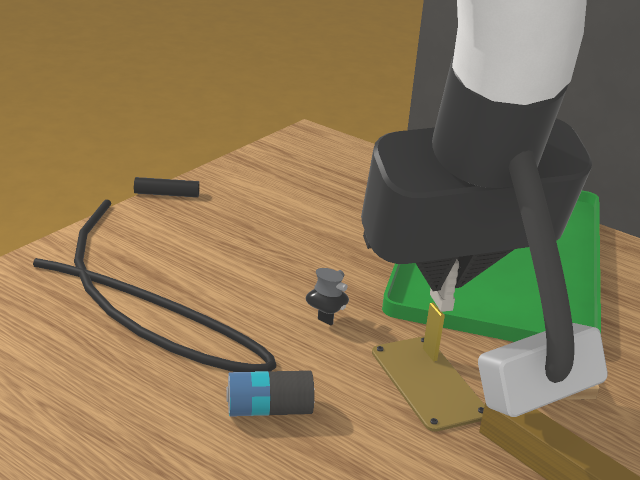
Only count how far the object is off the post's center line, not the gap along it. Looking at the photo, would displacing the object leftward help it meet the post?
Yes
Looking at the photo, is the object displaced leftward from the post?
No
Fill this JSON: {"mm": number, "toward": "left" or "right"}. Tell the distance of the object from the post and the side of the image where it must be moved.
{"mm": 1.8, "toward": "left"}
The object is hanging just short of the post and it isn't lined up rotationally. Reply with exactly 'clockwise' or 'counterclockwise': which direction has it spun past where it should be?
clockwise
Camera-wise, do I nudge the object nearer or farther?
farther
